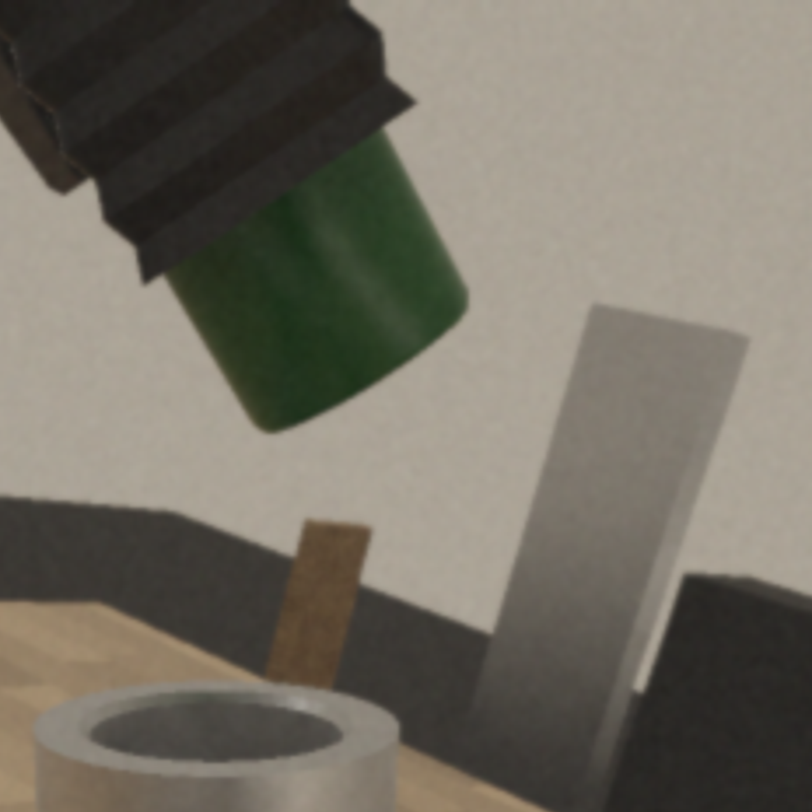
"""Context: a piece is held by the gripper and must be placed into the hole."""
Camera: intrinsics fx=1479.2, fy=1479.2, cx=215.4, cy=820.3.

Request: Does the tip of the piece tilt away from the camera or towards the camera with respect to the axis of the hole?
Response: Away

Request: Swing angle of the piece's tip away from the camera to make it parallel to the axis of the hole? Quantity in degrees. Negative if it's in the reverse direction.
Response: -7

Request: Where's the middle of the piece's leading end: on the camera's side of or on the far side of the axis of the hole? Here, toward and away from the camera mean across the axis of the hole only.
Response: Far side

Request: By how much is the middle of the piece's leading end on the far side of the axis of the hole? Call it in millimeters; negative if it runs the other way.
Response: 10

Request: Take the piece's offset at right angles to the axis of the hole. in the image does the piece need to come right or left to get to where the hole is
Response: left
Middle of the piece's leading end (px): (363, 368)
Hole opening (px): (215, 723)
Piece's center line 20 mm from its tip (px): (254, 172)
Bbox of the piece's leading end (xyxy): [263, 301, 469, 434]
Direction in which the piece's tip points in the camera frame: [0.53, 0.77, 0.35]
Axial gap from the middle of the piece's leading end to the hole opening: 32 mm
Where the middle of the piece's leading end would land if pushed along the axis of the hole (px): (353, 699)
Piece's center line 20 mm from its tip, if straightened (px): (370, 137)
